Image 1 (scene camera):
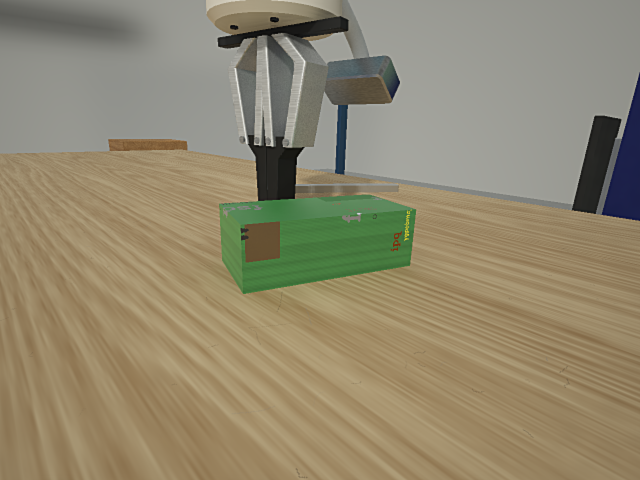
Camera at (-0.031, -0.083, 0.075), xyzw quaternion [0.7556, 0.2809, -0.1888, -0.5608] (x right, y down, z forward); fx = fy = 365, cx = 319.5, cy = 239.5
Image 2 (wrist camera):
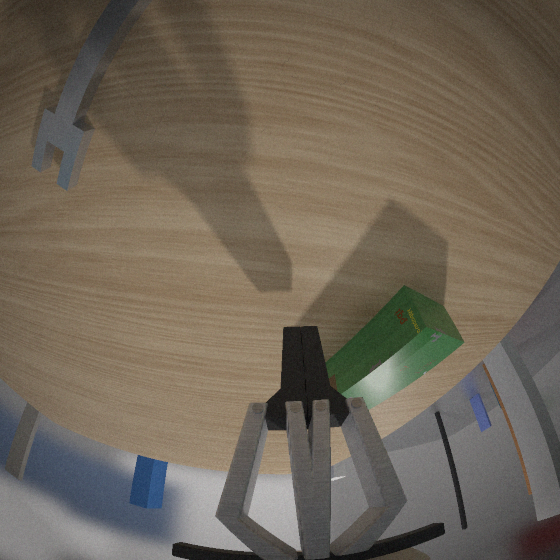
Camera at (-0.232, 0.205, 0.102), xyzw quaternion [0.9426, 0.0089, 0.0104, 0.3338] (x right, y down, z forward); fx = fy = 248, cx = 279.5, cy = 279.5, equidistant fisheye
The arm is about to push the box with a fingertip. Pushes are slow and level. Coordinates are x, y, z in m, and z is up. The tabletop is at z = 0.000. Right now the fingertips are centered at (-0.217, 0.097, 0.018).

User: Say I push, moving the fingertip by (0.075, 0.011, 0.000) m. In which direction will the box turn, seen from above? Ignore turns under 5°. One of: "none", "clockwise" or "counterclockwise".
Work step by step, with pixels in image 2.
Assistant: The push goes from (299, 337) to (425, 319).
In image 2, it goes mostly right.
The center of mass is at (386, 359).
The push's line passes above the center of mass.
Pushing right, above the center of mass, turns it clockwise.
Answer: clockwise
